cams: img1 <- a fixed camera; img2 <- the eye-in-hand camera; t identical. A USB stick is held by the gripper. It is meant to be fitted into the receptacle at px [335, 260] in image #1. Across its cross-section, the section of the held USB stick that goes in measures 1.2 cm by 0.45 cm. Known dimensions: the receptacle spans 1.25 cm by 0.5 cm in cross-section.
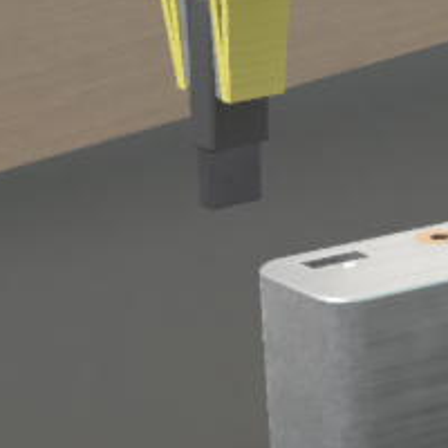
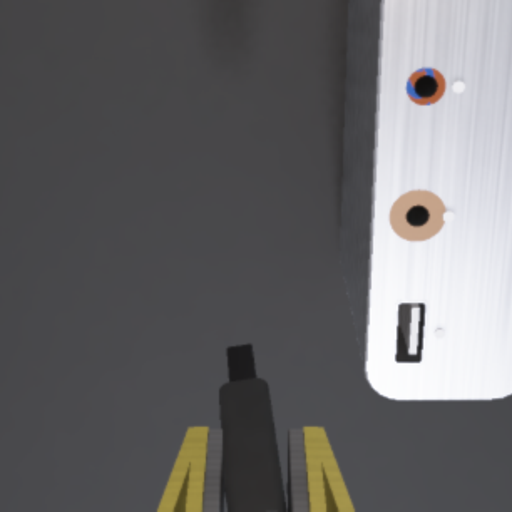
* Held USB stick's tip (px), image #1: (230, 202)
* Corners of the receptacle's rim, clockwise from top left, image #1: (298, 263), (356, 250), (371, 256), (313, 269)
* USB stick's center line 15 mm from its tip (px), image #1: (229, 127)
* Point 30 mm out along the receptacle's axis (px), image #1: (325, 101)
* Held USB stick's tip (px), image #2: (243, 374)
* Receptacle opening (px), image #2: (410, 333)
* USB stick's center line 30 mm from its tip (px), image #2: (256, 494)
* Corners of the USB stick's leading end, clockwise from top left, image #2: (226, 346), (251, 342), (260, 401), (235, 404)
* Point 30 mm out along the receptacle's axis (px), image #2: (446, 445)
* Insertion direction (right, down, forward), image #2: [-0.01, -0.32, 0.95]
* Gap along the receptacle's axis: 6 mm
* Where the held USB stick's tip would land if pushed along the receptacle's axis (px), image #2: (243, 355)
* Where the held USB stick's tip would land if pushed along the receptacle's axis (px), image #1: (232, 230)
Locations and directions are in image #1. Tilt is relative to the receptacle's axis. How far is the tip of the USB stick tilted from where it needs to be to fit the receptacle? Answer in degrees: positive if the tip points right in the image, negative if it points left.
-3°
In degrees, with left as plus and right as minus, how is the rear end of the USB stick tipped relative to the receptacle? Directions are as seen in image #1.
-3°
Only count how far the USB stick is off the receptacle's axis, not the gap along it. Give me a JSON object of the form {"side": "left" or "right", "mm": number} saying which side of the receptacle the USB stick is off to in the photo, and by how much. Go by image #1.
{"side": "left", "mm": 19}
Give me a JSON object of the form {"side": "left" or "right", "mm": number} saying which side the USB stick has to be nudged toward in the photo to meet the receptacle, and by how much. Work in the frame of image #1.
{"side": "right", "mm": 19}
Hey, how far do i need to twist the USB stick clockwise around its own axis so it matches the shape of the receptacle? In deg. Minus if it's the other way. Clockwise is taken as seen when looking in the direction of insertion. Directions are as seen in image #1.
7
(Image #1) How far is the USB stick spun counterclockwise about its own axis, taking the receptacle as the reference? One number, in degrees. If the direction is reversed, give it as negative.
7
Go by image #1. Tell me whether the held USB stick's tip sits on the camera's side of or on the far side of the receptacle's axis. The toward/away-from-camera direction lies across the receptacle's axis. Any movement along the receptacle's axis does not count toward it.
Far side
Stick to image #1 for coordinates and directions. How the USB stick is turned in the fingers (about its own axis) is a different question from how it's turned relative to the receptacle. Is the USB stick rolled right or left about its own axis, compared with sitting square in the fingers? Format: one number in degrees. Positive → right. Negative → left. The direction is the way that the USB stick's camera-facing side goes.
7
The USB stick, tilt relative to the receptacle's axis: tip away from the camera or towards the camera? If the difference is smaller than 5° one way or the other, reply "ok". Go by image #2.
ok
